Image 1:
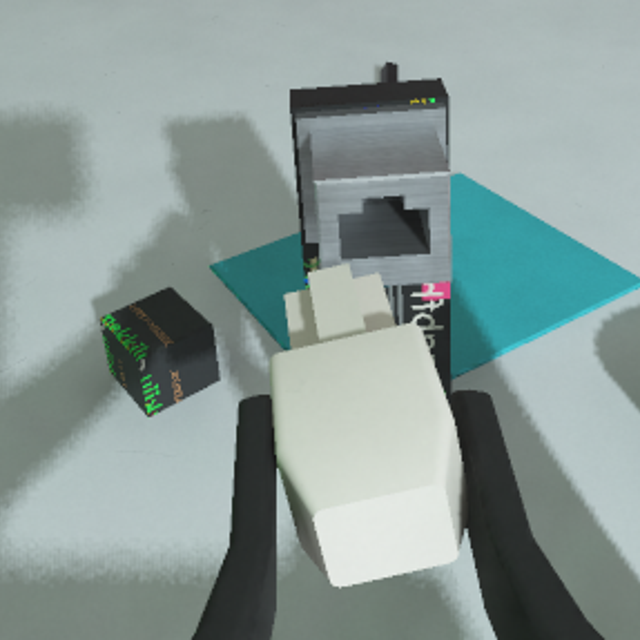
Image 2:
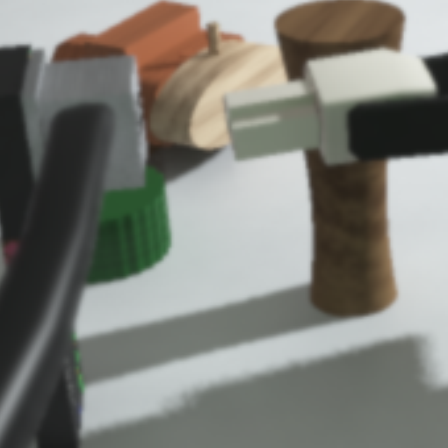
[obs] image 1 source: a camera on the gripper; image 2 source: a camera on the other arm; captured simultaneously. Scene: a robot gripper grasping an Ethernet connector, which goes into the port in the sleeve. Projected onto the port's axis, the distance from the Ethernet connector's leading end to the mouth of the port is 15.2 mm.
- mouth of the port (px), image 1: [384, 234]
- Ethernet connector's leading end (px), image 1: [336, 305]
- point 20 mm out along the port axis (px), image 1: [402, 326]
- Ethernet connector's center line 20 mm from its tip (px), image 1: [360, 416]
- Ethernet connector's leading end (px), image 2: [228, 128]
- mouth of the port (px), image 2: [140, 119]
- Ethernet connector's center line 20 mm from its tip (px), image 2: [342, 108]
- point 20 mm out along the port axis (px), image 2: [253, 109]
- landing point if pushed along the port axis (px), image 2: [140, 136]
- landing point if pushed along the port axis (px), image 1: [330, 237]
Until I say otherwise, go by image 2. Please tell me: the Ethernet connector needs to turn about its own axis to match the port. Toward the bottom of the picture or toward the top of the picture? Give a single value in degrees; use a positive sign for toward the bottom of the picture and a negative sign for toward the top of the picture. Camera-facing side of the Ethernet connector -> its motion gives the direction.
-8
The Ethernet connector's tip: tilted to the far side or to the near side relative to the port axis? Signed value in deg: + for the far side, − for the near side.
-2
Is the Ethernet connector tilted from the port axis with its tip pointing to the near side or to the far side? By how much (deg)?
2 degrees to the near side
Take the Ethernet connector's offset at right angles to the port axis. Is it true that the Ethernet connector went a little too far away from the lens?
No
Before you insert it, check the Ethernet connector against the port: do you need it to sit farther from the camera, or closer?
Farther
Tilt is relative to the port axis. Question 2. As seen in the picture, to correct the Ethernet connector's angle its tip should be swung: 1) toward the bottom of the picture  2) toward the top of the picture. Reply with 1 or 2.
2
